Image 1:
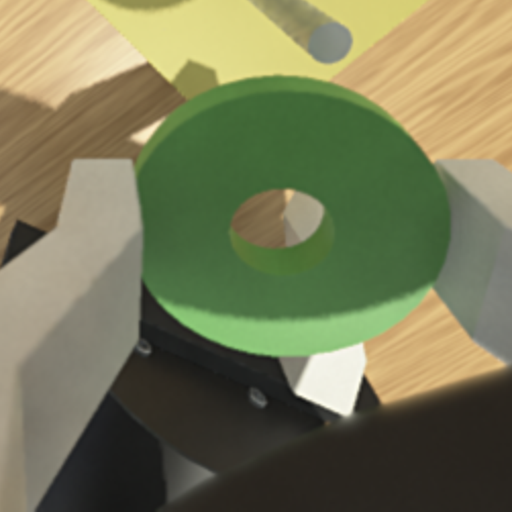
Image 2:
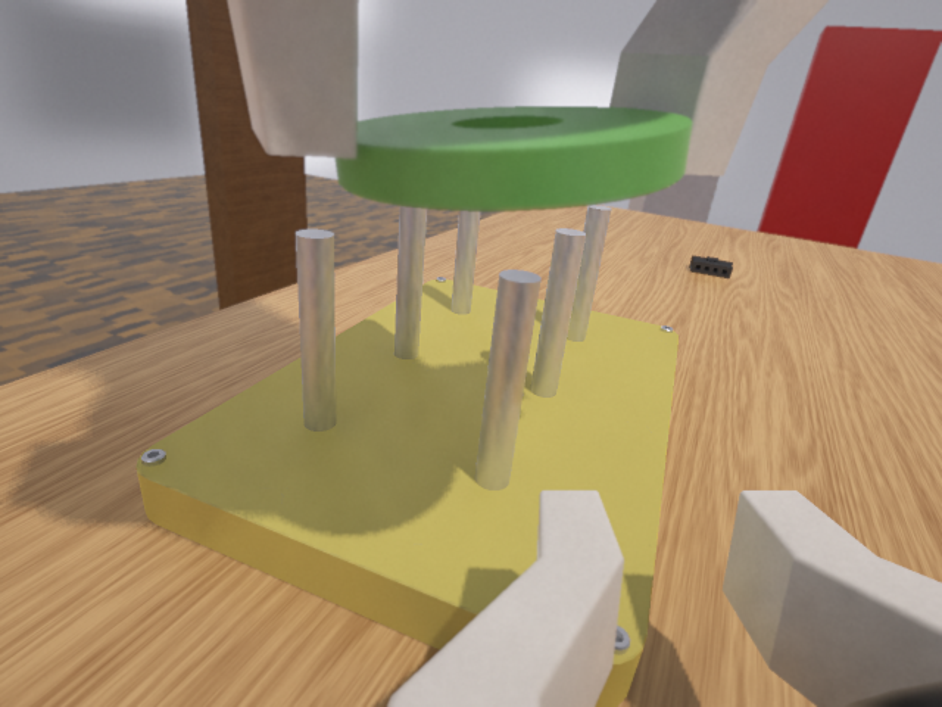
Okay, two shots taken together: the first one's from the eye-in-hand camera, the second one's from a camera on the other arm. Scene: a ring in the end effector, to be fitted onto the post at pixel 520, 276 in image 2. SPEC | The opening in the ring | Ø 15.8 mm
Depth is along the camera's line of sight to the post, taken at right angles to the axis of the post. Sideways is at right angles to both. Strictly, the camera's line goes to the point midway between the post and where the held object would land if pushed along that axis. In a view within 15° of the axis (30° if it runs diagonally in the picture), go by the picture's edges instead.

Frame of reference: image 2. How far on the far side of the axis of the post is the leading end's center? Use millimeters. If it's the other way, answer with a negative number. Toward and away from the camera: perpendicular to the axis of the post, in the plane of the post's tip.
-26.8
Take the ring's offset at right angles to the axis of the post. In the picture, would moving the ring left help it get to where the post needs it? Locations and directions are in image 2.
No
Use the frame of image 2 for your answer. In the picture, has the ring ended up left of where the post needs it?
Yes
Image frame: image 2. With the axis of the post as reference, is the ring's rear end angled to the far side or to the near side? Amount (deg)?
4° to the near side
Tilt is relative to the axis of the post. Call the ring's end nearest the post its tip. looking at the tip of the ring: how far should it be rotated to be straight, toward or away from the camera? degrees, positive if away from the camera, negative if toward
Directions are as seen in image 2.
-4°
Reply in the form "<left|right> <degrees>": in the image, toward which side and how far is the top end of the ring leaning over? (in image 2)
left 7
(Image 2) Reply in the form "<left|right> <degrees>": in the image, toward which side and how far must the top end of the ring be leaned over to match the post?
right 7
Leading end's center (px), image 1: (273, 208)
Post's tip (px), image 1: (330, 43)
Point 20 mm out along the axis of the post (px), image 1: (383, 83)
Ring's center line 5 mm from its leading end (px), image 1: (279, 227)
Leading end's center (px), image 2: (507, 168)
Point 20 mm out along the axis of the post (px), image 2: (533, 177)
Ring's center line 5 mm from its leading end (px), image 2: (507, 132)
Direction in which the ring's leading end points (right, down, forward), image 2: [0.03, 0.88, 0.48]
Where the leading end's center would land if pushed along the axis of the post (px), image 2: (489, 320)
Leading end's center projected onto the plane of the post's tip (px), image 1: (235, 137)
